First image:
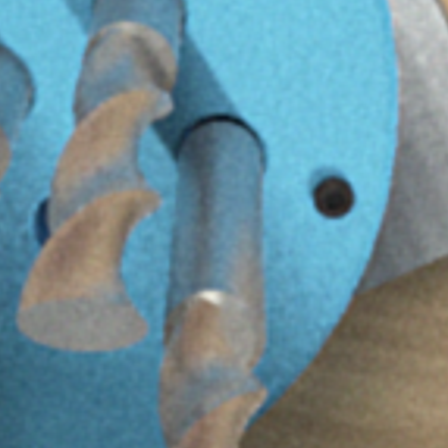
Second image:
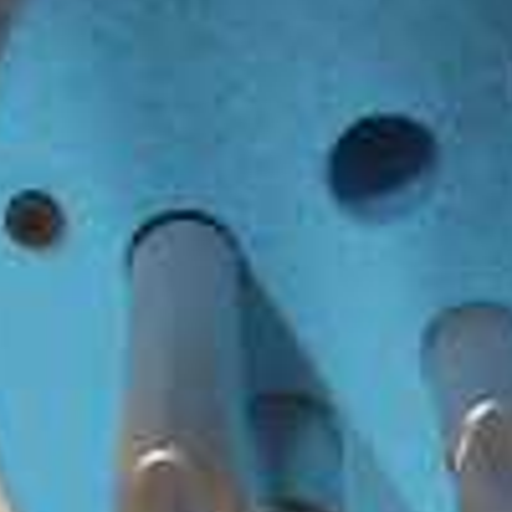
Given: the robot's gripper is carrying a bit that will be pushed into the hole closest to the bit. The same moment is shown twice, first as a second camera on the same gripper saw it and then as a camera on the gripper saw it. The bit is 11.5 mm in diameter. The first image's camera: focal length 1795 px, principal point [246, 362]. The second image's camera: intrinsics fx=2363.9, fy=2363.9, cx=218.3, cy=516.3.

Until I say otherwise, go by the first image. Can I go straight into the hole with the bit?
Yes. It's lined up and straight, so push it straight in.
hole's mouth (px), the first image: [220, 157]
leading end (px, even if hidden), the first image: [220, 158]
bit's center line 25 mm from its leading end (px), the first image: [218, 230]
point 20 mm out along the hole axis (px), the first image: [218, 214]
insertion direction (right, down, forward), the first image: [0.00, -0.47, 0.89]
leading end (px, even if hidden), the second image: [185, 268]
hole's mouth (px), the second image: [185, 267]
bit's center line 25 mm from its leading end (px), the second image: [182, 365]
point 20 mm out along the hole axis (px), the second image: [183, 344]
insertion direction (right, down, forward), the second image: [0.00, -0.47, 0.89]
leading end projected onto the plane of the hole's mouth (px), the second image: [185, 267]
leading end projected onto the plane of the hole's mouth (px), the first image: [220, 157]
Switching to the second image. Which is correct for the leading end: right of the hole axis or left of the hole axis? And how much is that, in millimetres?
0.0 mm
